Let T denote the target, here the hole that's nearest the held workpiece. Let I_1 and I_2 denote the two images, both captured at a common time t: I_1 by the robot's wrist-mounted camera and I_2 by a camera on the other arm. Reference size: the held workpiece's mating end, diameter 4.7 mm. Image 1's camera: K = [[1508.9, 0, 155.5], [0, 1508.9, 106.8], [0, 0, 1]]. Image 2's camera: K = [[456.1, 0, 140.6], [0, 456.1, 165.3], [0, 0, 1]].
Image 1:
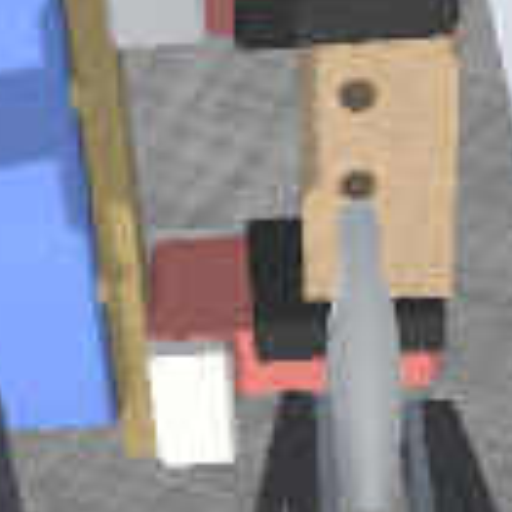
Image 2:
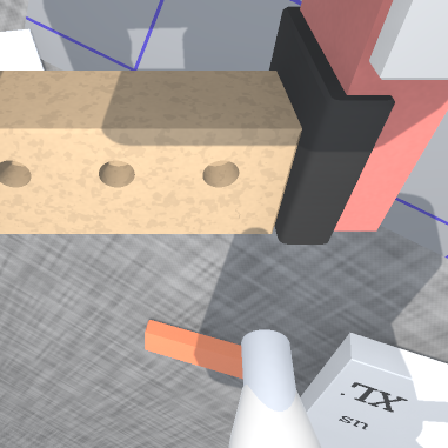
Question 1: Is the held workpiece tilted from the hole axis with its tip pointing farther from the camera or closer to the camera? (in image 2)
farther
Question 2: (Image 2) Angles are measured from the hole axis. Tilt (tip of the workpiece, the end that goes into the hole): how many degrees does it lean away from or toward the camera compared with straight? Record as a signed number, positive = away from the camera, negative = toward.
3°
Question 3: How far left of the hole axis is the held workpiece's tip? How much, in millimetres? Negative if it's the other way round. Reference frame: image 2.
-1.1
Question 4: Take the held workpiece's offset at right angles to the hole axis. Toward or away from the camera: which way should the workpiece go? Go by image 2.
Away from the camera
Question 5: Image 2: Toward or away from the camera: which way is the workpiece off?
Toward the camera
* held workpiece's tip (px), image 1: (357, 215)
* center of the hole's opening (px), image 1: (357, 95)
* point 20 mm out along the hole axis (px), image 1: (366, 188)
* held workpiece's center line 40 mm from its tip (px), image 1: (370, 508)
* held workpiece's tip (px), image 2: (265, 341)
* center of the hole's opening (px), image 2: (220, 174)
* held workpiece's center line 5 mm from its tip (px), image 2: (270, 392)
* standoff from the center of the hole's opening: 26.3 mm
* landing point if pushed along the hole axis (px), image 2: (227, 167)
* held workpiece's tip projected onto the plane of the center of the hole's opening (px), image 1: (347, 90)
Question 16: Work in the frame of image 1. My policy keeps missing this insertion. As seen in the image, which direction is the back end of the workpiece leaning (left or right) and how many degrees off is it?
Left, 2 degrees
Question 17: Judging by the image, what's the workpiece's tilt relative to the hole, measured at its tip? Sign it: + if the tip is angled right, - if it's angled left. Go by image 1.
2°
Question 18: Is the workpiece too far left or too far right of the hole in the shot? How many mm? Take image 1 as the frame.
Left, 1.3 mm
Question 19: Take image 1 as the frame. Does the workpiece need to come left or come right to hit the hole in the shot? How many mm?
Right, 1.3 mm
